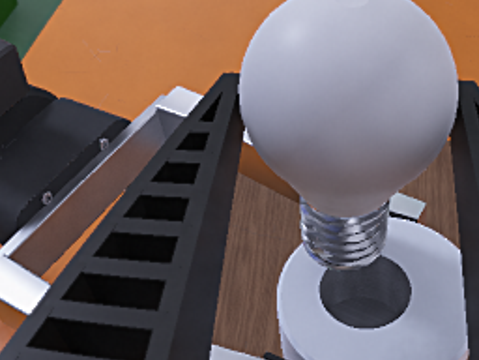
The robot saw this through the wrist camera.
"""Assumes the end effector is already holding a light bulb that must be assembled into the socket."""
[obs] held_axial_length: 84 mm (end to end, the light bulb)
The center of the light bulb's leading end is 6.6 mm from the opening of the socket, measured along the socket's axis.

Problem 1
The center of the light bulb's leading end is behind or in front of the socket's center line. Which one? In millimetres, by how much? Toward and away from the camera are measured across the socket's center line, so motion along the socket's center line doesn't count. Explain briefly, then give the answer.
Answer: Leading end at (343, 238), socket at (365, 289)
Gap along the axis ≈ 6.6 mm
Pushed straight in, it lands at (343, 251)
Its miss has a component of 36.6 px away from the viewer
Scale that way ≈ 2.68 px/mm
Offset = 36.6 / 2.68 = 13.7 mm
Answer: Behind, 13.7 mm
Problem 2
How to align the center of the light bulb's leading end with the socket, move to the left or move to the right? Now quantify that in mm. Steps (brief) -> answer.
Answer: Leading end at (343, 238), socket at (365, 289)
Gap along the axis ≈ 6.6 mm
Pushed straight in, it lands at (343, 251)
Its miss has a component of 24.2 px to the left
Scale that way ≈ 3.3 px/mm
Offset = 24.2 / 3.3 = 7.3 mm
Answer: Right, 7.3 mm
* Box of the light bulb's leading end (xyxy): [305, 209, 382, 270]
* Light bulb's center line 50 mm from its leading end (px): (347, 114)
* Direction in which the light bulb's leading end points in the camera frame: [-0.03, 0.76, 0.65]
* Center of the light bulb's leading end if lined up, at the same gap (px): (366, 277)
